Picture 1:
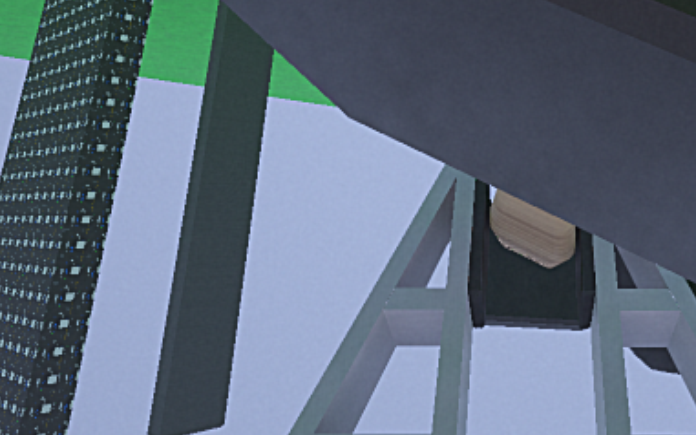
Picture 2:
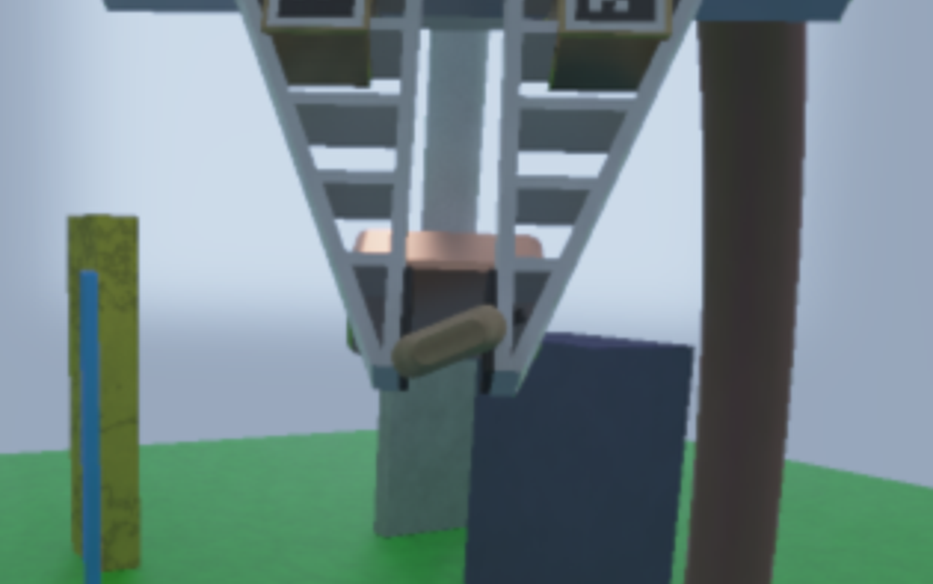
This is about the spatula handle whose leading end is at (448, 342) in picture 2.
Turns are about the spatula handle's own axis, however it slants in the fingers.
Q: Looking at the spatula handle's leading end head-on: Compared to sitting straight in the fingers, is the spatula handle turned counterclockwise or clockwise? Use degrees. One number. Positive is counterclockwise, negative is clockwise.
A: 24
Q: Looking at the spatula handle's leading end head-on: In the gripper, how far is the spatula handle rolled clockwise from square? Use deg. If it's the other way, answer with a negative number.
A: -24
